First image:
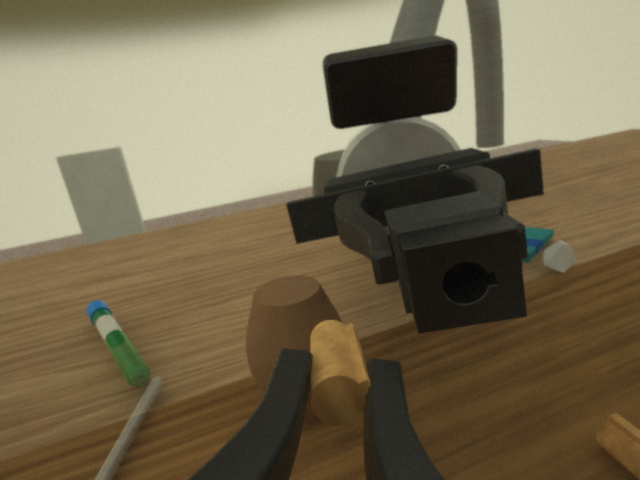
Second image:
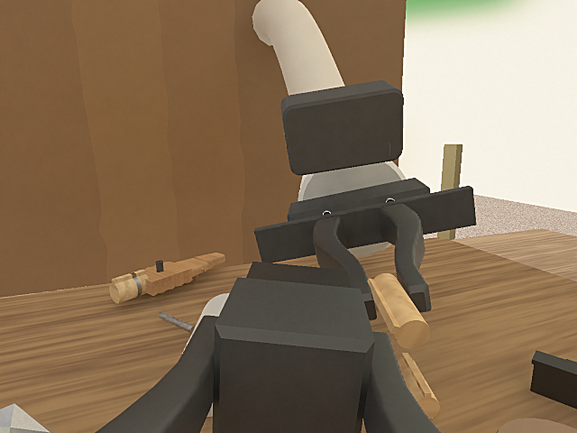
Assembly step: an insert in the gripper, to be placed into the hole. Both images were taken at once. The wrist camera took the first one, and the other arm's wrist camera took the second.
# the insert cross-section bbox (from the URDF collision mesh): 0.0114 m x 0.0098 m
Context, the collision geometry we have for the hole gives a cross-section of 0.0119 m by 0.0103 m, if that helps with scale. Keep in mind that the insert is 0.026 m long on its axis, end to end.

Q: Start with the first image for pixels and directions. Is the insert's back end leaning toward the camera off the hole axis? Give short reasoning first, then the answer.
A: Tip at (330, 338)
20 mm back along its center line: (335, 381)
If it were straight, that would be at (324, 392)
The difference has a component of 7.8 px toward the camera
At about 4.43 px/mm, that's 7.8 / 4.43 = 1.8 mm
Its back end leans asin(1.8 / 20) = 5° that way, so its tip points away from the camera
Answer: Yes

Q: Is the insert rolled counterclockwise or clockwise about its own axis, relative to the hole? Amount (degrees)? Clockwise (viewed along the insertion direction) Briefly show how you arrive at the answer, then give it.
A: Across its tip, its midline runs from (309, 349) to (351, 328)
Matched to the hole, that would run from (307, 344) to (353, 333)
So it's rolled about 14° counterclockwise
Answer: 14° counterclockwise

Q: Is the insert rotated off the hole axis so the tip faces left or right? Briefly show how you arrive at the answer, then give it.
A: Tip at (330, 338)
20 mm back along its center line: (335, 381)
If it were straight, that would be at (324, 392)
The difference has a component of 13.5 px right
At about 5.02 px/mm, that's 13.5 / 5.02 = 2.7 mm
Its back end leans asin(2.7 / 20) = 8° that way, so its tip points left
Answer: Left

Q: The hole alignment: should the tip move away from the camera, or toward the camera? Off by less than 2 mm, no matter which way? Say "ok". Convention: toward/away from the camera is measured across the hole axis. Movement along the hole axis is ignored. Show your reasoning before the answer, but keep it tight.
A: The first image: tip at (330, 338), hole at (465, 283)
The second image: tip at (413, 334), hole at (296, 302)
Let g be the gap along the axis, d the offset away from the first image's camera, and s the offset to the right in the first image
s ≈ -33.7 mm
In the first image it looks -4.3 mm out along the axis: 0.45 g + 0.83 d + 0.33 s = -4.3
In the second image it looks -5.8 mm out along the axis: 0.47 g - 0.88 d = -5.8
Solving: g = 1.5 mm, d = 7.4 mm
Answer: Toward

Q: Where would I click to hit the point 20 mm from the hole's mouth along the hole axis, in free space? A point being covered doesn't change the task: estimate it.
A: (493, 326)

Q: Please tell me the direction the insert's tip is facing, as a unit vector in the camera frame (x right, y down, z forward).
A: [-0.03, -0.18, 0.98]

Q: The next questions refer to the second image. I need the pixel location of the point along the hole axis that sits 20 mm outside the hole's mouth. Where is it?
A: (299, 273)

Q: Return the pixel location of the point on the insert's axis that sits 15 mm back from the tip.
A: (395, 304)

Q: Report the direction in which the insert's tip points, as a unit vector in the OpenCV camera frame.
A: [0.07, 0.35, -0.94]

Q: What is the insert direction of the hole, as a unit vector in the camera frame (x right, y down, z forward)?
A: [-0.06, 0.25, -0.96]

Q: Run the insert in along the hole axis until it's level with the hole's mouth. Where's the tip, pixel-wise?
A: (414, 338)

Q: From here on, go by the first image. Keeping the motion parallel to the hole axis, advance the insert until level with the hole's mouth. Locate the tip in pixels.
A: (330, 335)
